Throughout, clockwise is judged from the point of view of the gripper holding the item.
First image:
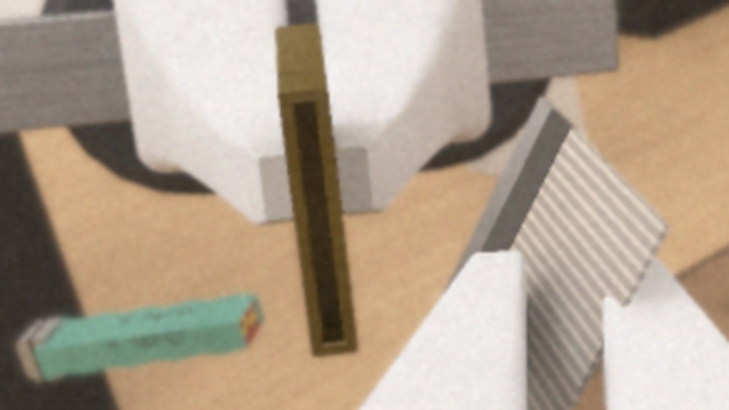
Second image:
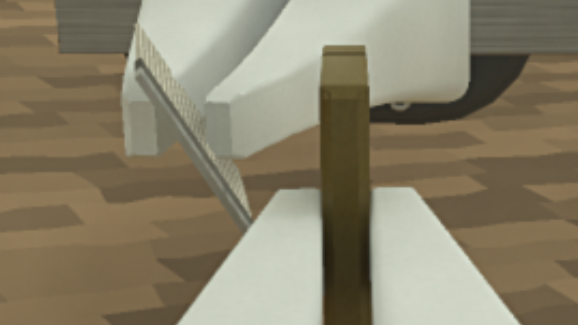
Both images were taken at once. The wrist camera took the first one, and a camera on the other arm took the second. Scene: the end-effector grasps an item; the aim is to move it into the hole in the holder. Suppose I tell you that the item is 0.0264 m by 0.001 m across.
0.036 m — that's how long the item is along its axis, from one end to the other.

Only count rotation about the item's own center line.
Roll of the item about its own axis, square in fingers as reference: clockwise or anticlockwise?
Clockwise
